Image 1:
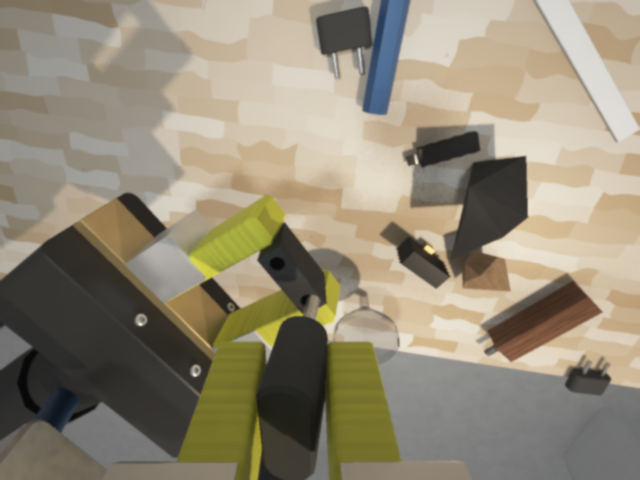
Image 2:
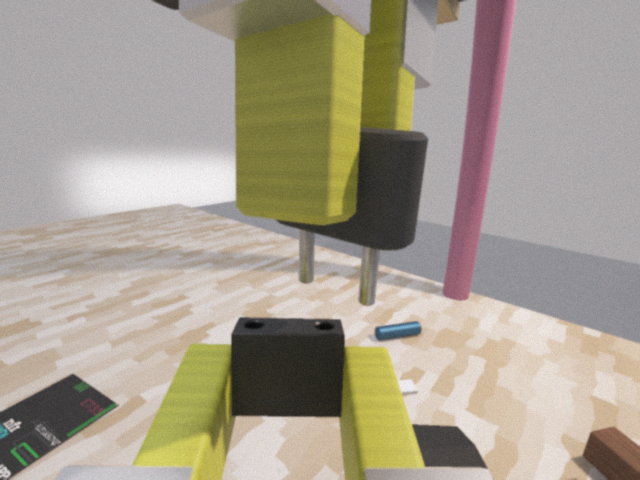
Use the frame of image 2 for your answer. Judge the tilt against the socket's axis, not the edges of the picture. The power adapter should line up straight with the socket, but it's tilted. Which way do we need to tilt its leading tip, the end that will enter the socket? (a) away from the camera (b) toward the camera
b

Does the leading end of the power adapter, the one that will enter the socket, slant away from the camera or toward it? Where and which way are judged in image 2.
away

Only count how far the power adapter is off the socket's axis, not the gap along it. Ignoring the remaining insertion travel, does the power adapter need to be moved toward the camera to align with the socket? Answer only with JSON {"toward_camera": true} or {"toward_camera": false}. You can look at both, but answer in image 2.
{"toward_camera": true}

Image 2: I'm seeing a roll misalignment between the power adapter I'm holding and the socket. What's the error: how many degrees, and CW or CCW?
35° CW

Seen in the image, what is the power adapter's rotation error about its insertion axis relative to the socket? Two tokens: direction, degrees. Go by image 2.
clockwise 35

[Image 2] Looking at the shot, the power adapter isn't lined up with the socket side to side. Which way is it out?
Right
